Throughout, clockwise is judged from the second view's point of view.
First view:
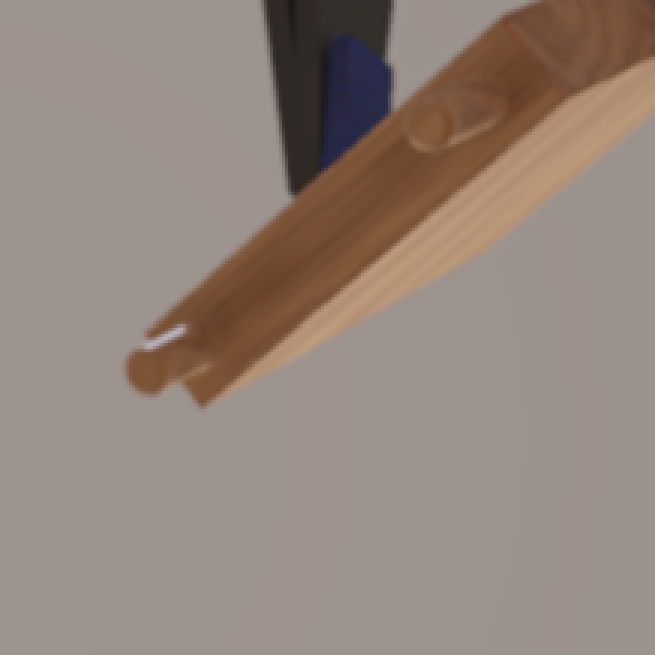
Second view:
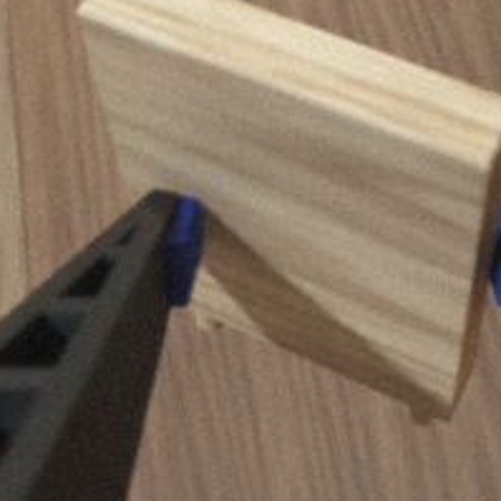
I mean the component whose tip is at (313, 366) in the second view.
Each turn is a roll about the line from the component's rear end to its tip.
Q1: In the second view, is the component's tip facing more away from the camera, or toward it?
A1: away
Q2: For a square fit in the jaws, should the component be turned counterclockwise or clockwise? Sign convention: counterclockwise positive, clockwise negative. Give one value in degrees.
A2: 26
